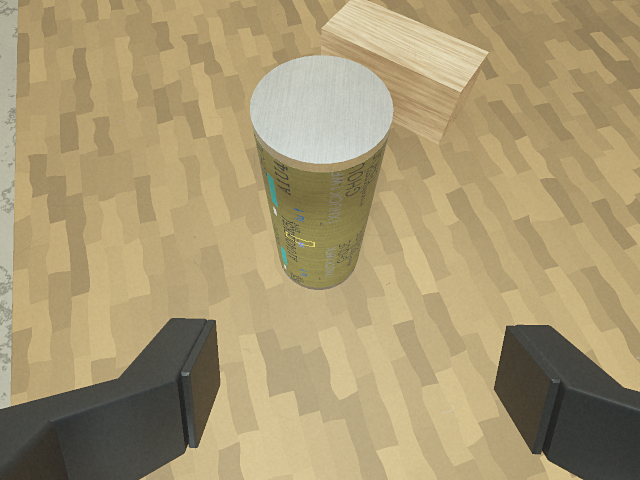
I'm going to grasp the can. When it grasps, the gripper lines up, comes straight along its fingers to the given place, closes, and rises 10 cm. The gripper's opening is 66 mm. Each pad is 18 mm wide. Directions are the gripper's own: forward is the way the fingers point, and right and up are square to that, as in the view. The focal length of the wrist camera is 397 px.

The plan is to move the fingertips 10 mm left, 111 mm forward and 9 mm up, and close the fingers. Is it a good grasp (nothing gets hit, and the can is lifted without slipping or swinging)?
Yes.

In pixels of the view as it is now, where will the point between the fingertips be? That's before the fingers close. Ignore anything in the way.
(319, 202)

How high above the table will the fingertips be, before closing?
77 mm
